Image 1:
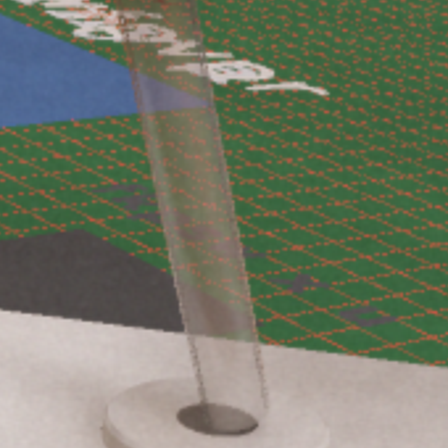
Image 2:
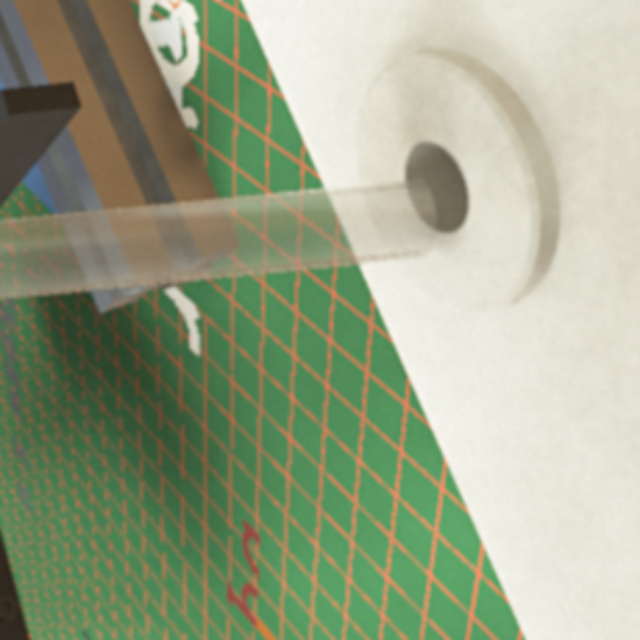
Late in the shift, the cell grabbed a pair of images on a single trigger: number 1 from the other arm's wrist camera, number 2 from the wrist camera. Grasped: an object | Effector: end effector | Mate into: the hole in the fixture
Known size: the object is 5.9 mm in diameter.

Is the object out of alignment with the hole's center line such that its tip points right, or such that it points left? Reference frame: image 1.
right
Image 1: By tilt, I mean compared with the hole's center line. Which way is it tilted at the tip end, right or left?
right
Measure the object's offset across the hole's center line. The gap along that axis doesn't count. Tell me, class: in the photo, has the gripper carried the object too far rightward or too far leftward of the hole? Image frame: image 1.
It has carried it too far rightward.
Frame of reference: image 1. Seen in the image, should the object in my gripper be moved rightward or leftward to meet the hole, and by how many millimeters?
Leftward, 2 mm
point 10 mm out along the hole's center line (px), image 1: (229, 310)
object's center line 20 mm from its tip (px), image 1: (194, 198)
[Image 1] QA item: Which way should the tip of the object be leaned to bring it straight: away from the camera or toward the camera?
The tip should be leaned 10° toward the camera.
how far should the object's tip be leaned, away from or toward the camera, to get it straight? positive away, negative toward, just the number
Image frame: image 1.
-10°
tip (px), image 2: (421, 218)
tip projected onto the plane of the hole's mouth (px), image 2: (437, 213)
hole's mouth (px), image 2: (436, 187)
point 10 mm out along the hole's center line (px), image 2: (321, 227)
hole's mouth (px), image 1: (217, 419)
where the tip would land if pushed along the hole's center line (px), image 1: (235, 427)
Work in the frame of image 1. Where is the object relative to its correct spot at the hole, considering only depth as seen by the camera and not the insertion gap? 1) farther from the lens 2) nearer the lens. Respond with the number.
2
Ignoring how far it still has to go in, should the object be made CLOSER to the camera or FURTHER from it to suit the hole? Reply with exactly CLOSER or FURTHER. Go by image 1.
FURTHER
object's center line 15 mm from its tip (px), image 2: (222, 238)
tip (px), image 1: (237, 412)
